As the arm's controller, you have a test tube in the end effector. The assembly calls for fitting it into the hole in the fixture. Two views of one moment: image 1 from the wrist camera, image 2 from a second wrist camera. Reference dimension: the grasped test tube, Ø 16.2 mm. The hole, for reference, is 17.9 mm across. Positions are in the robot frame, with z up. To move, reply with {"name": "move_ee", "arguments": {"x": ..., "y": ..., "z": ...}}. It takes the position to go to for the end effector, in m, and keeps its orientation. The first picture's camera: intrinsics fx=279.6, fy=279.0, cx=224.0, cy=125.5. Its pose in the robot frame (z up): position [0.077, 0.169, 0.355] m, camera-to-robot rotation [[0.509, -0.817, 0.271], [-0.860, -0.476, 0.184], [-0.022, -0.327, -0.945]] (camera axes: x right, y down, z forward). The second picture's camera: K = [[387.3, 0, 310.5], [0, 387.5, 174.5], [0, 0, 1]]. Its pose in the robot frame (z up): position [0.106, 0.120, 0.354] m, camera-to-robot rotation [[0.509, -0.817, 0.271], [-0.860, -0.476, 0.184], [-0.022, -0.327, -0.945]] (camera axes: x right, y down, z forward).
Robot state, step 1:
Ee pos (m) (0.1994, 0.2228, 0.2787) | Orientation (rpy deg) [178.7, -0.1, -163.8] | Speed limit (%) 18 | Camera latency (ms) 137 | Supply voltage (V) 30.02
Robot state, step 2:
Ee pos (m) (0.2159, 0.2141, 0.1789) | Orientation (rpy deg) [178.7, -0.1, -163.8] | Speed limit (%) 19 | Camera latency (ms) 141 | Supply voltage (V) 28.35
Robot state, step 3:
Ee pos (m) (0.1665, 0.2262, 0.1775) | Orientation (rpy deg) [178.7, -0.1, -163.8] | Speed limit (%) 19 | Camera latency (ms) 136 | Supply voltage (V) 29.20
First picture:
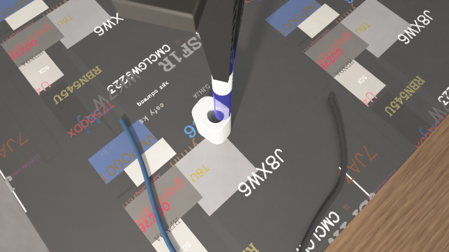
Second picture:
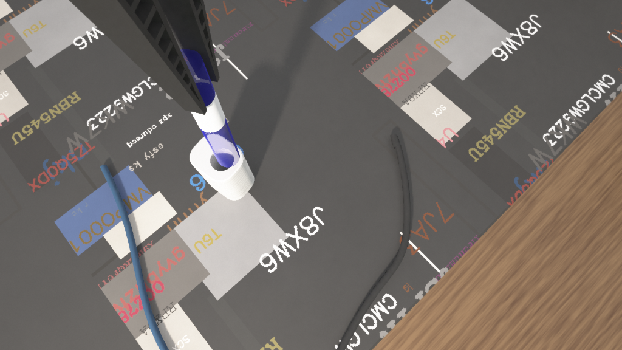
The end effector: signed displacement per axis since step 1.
(-0.0329, 0.0034, -0.1012)
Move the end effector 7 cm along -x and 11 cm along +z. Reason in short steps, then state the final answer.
Now at (0.1665, 0.2262, 0.1775)
Move by (-0.0700, 0.0000, 0.1100)
x: 0.1665 - 0.0700 = 0.0965
y: 0.2262 + 0.0000 = 0.2262
z: 0.1775 + 0.1100 = 0.2875
So: {"name": "move_ee", "arguments": {"x": 0.0965, "y": 0.2262, "z": 0.2875}}
